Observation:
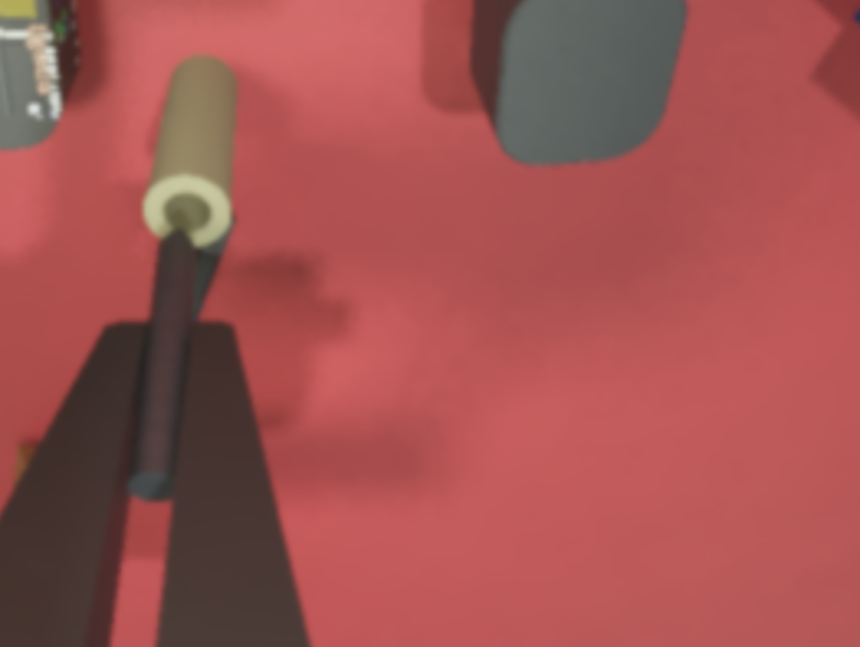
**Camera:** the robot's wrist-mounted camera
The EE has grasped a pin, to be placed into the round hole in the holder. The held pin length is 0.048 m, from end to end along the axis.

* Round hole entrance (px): (187, 212)
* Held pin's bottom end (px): (178, 234)
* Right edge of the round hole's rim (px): (211, 216)
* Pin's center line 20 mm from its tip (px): (170, 321)
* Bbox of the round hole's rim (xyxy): [162, 192, 212, 232]
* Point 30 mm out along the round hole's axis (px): (170, 344)
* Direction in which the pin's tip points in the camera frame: [-0.03, -0.66, 0.75]
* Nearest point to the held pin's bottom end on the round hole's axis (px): (185, 223)
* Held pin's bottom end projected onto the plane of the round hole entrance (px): (179, 223)
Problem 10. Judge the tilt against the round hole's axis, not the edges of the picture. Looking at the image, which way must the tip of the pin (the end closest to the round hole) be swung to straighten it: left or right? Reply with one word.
right
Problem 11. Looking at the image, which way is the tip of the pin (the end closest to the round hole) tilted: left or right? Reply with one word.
left
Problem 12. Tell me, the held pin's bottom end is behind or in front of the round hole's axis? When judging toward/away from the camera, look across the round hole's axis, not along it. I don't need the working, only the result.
Behind
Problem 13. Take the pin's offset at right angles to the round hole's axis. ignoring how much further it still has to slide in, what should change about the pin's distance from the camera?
make it closer
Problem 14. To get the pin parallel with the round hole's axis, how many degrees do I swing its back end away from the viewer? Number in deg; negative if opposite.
-1
